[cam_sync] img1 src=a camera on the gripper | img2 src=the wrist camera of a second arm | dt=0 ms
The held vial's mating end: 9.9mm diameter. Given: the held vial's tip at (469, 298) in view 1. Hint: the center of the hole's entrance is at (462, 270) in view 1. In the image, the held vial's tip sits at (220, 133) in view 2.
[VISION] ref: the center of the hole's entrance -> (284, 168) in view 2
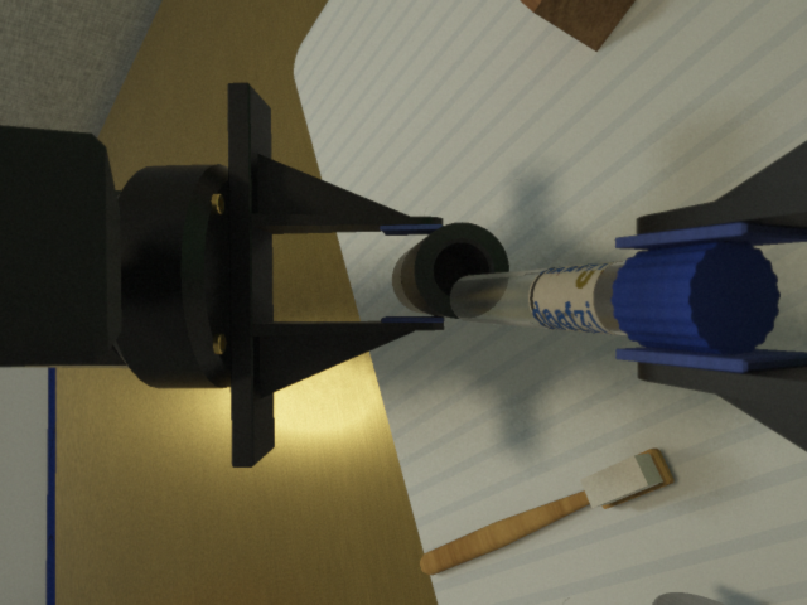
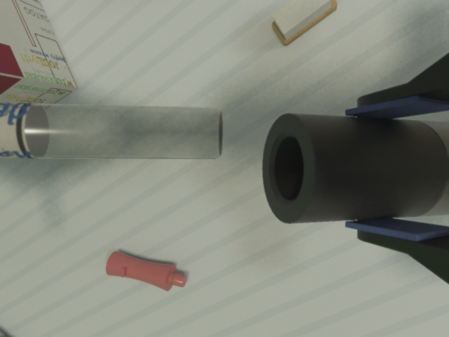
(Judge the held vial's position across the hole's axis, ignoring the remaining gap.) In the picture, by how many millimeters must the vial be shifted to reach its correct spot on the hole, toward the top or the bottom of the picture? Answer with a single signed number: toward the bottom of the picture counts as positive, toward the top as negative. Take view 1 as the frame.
-6.7 mm
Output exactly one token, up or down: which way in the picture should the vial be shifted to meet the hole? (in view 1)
up
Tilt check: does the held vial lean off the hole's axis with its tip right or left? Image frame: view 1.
Left
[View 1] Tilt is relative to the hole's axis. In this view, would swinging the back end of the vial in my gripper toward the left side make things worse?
No
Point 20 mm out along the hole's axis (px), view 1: (481, 265)
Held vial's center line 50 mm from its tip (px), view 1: (623, 298)
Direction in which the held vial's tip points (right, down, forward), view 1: [-0.31, 0.00, 0.95]
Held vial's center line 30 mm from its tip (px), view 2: (58, 131)
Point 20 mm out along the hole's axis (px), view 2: (190, 168)
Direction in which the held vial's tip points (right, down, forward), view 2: [1.00, 0.00, 0.10]
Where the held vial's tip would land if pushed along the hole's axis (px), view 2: (287, 135)
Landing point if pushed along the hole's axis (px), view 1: (456, 299)
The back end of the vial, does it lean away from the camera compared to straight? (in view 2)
Yes
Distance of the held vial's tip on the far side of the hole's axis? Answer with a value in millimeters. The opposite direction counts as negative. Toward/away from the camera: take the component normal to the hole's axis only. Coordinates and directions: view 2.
-1.1
